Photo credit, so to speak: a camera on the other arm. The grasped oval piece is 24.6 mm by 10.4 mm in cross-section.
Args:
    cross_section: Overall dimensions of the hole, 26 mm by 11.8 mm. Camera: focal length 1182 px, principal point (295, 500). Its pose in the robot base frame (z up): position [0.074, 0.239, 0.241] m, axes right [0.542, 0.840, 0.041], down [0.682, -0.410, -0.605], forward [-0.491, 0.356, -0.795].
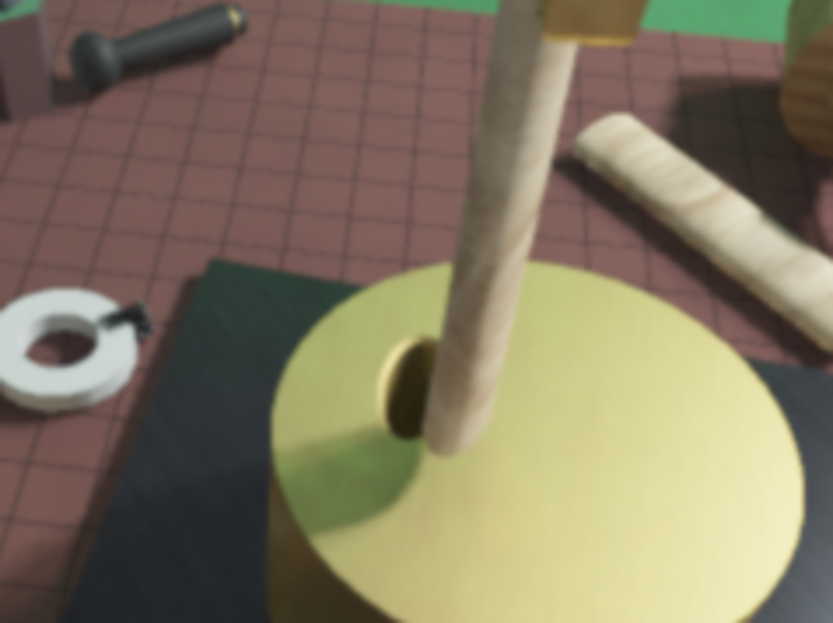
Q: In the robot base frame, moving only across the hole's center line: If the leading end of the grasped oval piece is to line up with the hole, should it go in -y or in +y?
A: +y
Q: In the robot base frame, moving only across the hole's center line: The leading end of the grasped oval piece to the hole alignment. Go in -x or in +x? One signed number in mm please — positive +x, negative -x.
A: -15
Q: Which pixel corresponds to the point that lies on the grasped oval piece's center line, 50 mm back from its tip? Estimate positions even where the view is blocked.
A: (511, 158)
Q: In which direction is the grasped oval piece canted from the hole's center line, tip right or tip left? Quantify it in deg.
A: right, 0.8 degrees
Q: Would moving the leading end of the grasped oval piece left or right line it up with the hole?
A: left
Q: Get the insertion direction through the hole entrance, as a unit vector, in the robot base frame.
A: [0.00, 0.00, -1.00]
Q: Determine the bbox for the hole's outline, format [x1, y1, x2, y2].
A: [383, 338, 448, 437]
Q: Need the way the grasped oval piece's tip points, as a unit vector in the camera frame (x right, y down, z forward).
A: [-0.04, 0.66, 0.75]
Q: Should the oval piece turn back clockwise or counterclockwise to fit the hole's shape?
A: counterclockwise
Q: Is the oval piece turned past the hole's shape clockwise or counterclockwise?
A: clockwise
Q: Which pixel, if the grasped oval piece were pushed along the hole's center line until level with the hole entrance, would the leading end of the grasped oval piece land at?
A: (451, 444)
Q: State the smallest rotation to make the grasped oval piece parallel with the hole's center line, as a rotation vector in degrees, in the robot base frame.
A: [2, 4, 0]
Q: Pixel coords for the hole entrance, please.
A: (416, 386)
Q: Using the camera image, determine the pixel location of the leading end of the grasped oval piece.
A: (459, 410)
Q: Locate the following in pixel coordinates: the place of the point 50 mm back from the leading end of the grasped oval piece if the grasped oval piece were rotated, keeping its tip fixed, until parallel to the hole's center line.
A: (513, 174)
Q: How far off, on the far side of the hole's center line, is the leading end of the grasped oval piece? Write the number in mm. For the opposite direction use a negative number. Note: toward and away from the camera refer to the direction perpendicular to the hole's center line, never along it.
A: -13
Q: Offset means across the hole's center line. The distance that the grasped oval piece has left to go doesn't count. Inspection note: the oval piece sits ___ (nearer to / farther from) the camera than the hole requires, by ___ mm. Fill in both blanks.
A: Nearer to, 13 mm
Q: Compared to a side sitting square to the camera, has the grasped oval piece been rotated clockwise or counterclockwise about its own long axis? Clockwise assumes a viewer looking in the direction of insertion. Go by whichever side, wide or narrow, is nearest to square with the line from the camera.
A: clockwise
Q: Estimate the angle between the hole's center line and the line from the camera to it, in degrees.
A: 43.5 degrees
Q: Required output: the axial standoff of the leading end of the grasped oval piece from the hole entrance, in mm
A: 9 mm
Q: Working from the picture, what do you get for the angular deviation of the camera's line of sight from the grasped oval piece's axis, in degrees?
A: 46.9 degrees
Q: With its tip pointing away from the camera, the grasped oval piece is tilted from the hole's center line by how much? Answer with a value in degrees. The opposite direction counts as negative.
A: -4.1
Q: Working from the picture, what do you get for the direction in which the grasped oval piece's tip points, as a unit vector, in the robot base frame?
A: [0.06, -0.04, -1.00]
